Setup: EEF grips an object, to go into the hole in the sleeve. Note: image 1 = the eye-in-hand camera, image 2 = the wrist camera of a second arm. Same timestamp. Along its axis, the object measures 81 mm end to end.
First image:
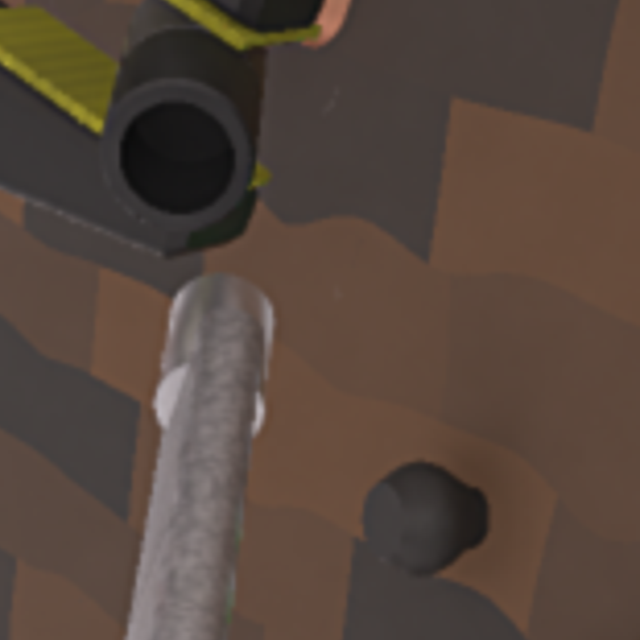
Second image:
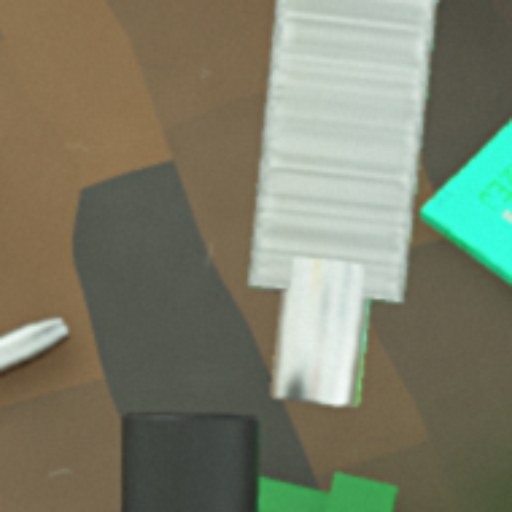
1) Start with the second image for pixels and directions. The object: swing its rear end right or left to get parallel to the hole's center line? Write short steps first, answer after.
Leading end at (314,402)
30 mm back along its center line: (347,94)
If it were straight, that would be at (320,92)
The difference has a component of 26.3 px right
At about 10.28 px/mm, that's 26.3 / 10.28 = 2.6 mm
Its rear end leans asin(2.6 / 30) = 5° that way, so its leading end points left
Answer: left
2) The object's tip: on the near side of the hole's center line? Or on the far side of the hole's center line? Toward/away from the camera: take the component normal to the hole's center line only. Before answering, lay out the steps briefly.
The second image: leading end at (314,402), hole at (191,414)
The first image: leading end at (223,316), hole at (177,159)
Let g be the gap along the axis, d the offset away from the second image's camera, and s the offset to the right in the second image
s ≈ 11.8 mm
In the second image it looks 1.4 mm out along the axis: 1.0 g + 0.02 d = 1.4
In the first image it looks 6.2 mm across the axis (right is positive): 1.0 d - 0.07 s = 6.2
Solving: g = 1.3 mm, d = 7.0 mm
Answer: far side
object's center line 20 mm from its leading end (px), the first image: (202,455)
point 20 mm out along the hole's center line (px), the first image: (157,270)
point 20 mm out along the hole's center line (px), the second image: (193,196)
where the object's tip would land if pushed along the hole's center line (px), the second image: (313,415)
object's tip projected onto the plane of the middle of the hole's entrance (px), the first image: (224,309)
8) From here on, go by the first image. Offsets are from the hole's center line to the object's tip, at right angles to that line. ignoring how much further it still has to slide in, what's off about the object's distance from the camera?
it's too far
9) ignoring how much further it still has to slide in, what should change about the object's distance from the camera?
make it closer
